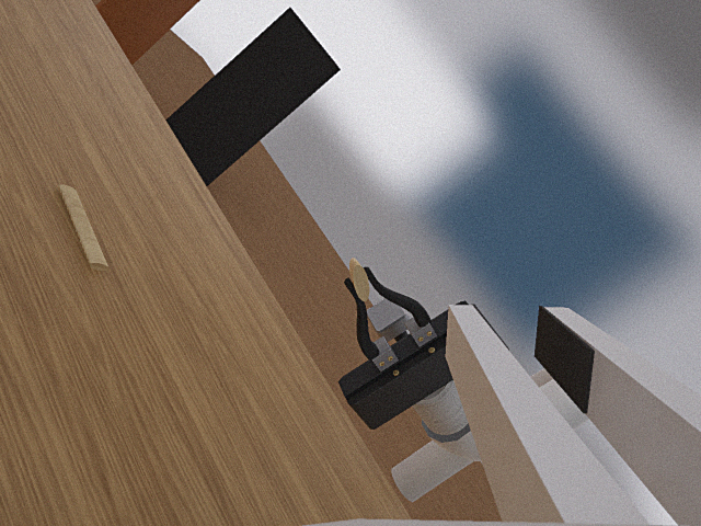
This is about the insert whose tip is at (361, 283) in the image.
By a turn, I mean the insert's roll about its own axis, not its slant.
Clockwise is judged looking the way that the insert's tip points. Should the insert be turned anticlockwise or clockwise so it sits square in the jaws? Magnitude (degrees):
Clockwise, 21°
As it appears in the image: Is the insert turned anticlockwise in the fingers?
No
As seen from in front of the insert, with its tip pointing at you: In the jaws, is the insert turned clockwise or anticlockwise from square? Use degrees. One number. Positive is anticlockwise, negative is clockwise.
-21
